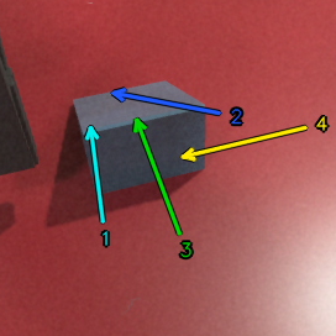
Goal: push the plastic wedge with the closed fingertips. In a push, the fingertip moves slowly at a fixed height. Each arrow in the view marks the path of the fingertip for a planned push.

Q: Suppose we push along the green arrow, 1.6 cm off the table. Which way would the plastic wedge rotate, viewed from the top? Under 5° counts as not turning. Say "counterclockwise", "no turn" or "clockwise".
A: no turn
